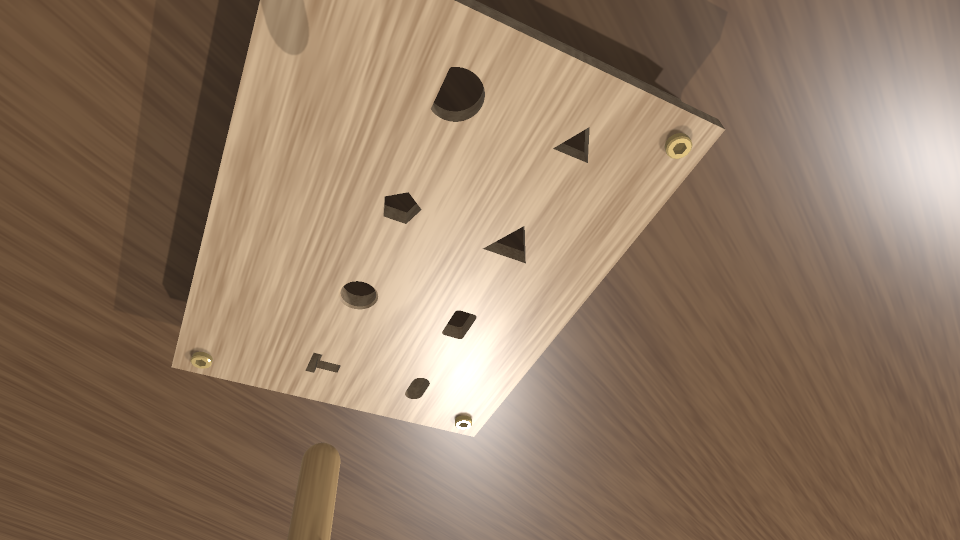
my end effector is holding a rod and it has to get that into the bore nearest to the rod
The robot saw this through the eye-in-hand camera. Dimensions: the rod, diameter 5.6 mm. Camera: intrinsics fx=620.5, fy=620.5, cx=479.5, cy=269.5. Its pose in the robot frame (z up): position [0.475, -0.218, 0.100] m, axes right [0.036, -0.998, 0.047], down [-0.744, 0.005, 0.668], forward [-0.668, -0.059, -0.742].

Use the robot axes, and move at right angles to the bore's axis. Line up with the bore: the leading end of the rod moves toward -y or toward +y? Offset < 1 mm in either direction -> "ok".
-y
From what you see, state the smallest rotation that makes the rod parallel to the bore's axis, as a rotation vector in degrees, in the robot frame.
[0, 0, 0]
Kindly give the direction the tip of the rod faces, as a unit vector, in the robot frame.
[0.00, 0.00, -1.00]
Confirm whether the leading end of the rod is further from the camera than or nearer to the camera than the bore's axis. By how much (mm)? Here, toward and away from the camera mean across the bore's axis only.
2.6 mm nearer
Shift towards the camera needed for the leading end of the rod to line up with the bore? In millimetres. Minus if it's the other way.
-2.6
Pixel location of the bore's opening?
x=358, y=295
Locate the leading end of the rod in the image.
x=323, y=445
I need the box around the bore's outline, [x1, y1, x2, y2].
[340, 282, 376, 307]
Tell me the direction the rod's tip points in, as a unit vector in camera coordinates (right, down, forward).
[-0.05, -0.67, 0.74]
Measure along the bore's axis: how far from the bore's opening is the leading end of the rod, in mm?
35.5 mm
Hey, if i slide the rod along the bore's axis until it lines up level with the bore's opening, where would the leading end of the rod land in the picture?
x=349, y=284
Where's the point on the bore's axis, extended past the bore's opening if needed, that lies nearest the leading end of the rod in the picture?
x=335, y=456
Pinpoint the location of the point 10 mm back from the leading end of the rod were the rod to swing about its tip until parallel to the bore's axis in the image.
x=313, y=509
